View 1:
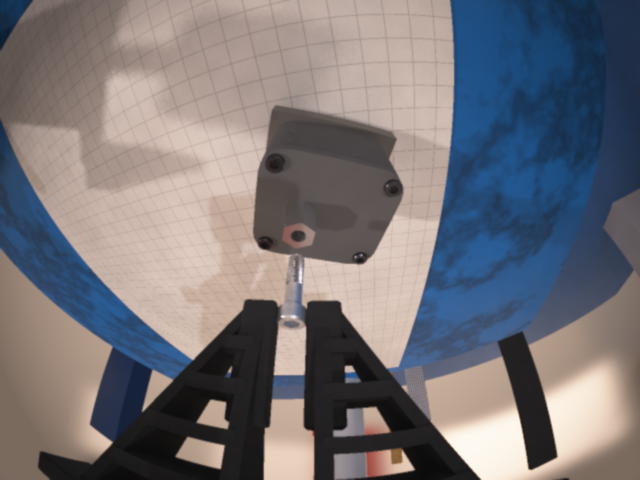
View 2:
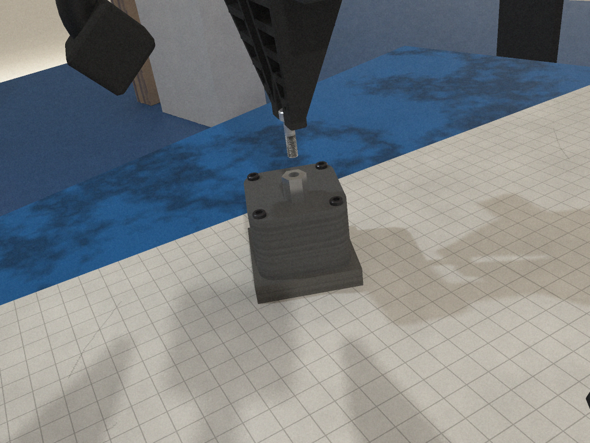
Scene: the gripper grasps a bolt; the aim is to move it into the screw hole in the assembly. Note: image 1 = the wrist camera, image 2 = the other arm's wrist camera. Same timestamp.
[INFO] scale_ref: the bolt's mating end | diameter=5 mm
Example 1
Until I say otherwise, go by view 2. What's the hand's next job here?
Shift the bolt 1 mm left. Then guide it straight in.
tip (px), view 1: [296, 258]
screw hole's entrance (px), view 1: [298, 236]
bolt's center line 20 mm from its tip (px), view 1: [292, 315]
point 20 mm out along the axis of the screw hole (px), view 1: [294, 284]
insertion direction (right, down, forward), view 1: [0.00, -0.68, 0.73]
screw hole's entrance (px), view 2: [293, 174]
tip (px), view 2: [292, 156]
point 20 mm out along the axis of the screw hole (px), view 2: [288, 135]
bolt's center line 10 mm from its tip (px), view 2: [290, 135]
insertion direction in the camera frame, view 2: [0.12, 0.85, 0.51]
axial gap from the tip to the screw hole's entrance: 9 mm
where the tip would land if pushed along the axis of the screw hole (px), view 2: [295, 174]
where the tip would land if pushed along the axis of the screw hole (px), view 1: [298, 238]
